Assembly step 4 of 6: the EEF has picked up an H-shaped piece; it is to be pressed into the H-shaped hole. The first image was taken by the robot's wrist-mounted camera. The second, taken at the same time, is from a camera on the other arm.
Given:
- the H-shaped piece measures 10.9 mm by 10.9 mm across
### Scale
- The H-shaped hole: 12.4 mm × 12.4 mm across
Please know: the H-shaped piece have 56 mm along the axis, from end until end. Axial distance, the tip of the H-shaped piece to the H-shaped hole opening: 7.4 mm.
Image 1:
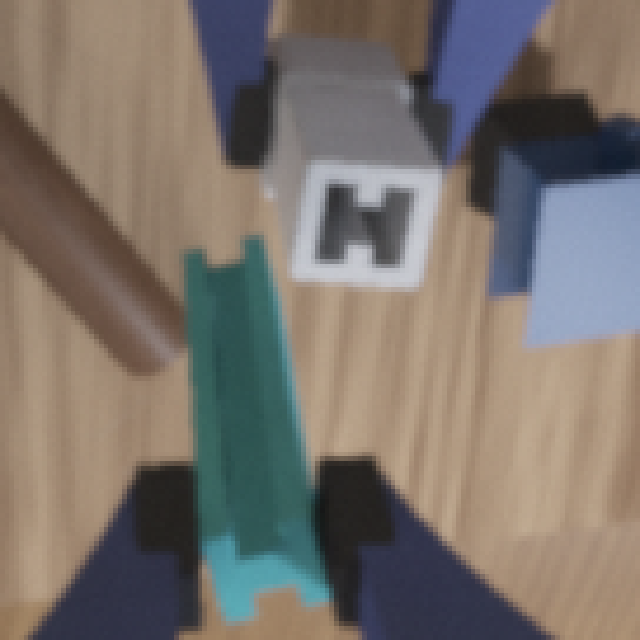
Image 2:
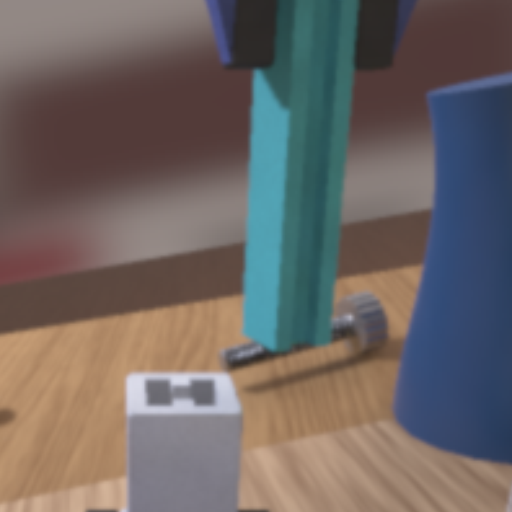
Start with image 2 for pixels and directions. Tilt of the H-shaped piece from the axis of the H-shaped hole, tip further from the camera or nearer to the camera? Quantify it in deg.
1° nearer

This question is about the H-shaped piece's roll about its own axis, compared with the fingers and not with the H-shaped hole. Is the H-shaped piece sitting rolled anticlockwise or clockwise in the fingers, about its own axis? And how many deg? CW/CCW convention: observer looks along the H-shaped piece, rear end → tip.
13° anticlockwise

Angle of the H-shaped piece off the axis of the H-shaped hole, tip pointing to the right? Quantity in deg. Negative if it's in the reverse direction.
0

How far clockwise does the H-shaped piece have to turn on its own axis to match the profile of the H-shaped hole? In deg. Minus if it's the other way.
21

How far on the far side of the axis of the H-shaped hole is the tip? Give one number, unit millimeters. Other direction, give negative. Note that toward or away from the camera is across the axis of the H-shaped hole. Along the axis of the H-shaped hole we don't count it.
8.0

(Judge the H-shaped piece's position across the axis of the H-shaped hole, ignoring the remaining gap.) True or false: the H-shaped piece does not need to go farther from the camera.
True
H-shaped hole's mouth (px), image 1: (364, 225)
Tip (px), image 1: (231, 276)
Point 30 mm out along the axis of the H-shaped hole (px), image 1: (403, 342)
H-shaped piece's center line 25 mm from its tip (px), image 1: (245, 386)
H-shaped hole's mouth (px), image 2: (181, 392)
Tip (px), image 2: (285, 340)
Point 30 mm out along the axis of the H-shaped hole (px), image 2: (186, 214)
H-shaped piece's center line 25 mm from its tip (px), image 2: (294, 193)
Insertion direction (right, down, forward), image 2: [0.00, 0.94, 0.33]
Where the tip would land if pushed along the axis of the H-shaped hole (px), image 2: (282, 380)
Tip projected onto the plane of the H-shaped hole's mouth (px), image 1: (228, 250)
